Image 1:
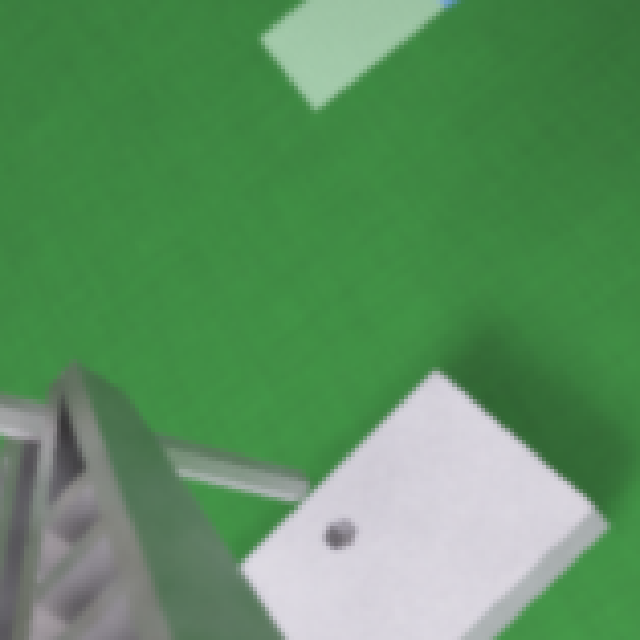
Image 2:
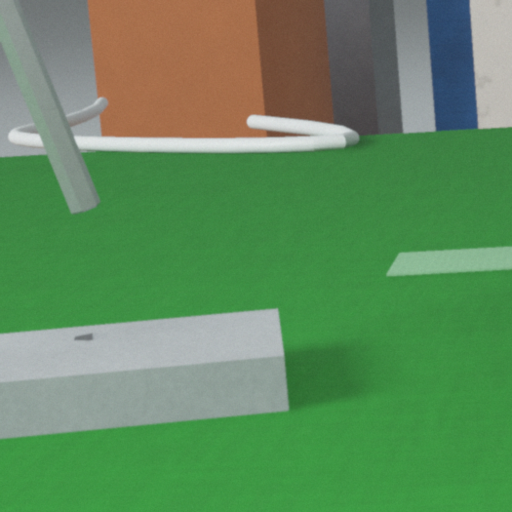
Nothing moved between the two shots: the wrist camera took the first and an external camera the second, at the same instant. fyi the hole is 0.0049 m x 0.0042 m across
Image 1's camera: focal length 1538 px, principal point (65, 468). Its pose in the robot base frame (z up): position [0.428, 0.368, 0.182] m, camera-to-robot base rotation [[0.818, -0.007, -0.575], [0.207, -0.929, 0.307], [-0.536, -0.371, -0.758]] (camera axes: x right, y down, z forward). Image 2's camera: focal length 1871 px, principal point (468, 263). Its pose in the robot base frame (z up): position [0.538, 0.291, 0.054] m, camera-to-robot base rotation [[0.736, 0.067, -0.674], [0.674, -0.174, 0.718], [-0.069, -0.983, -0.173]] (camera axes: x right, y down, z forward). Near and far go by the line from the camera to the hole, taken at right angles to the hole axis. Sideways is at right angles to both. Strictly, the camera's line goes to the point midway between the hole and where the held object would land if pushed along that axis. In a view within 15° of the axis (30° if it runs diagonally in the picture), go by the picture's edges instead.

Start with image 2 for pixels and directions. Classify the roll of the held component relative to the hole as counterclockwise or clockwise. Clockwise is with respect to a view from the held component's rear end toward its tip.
Clockwise
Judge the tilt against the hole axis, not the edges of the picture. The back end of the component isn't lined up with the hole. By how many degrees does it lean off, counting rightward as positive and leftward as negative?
-16°
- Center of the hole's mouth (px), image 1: (340, 534)
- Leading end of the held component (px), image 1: (298, 486)
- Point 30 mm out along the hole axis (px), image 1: (237, 447)
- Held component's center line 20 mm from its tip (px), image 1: (193, 460)
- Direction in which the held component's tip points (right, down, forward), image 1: [0.70, 0.15, 0.70]
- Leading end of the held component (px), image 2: (86, 209)
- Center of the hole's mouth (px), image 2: (91, 336)
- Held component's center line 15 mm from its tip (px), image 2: (41, 98)
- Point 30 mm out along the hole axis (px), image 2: (66, 103)
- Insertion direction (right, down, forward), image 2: [0.07, 0.98, 0.17]
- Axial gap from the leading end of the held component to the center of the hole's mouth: 16.6 mm
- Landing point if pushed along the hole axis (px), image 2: (100, 337)
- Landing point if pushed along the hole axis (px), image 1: (351, 532)
